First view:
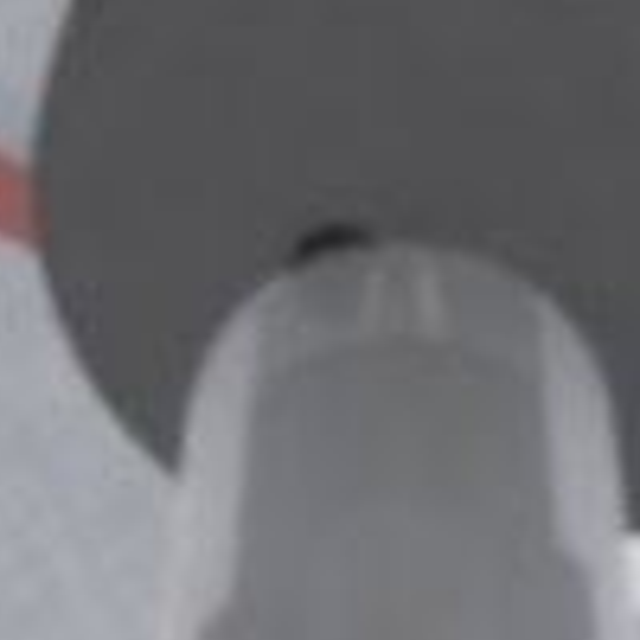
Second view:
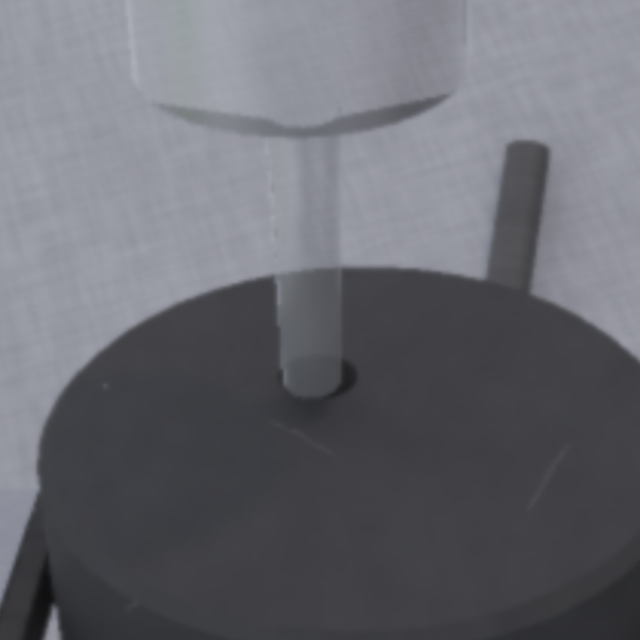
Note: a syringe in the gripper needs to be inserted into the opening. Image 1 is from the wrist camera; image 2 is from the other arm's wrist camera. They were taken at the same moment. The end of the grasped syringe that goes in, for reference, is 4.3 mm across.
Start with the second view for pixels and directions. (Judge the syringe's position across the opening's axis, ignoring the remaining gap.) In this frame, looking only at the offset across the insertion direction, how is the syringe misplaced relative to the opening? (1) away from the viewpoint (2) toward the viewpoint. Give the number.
2

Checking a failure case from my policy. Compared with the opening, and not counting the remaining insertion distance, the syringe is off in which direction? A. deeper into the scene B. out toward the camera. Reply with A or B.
B
